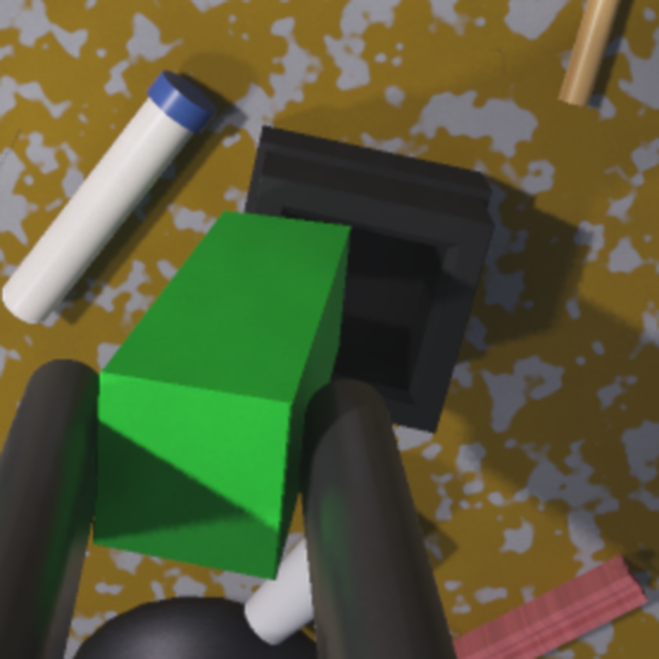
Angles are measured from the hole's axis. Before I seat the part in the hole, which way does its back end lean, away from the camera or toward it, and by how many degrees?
Toward the camera, by 1.8 degrees.

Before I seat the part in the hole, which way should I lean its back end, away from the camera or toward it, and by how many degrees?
Away from the camera, by 1.8 degrees.

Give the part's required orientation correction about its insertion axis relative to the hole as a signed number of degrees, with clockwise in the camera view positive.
7.7°

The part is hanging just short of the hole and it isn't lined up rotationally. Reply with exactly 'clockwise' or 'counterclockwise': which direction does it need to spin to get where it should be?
clockwise

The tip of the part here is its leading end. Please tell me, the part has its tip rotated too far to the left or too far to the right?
Too far to the right.

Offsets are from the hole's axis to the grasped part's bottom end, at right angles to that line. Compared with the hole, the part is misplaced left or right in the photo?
Left

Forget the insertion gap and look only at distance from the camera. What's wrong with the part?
Too close to the camera.

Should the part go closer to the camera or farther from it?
Farther
